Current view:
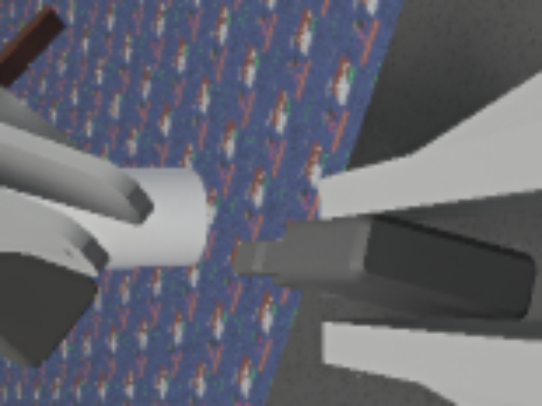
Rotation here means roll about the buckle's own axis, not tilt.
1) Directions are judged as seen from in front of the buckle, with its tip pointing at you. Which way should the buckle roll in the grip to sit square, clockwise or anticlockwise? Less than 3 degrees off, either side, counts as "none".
clockwise
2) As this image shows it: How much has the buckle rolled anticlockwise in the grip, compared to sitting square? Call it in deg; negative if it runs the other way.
-15
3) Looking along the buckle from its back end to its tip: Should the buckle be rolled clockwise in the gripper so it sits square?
no
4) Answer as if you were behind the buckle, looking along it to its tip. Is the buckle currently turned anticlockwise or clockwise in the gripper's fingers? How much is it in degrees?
15 degrees clockwise
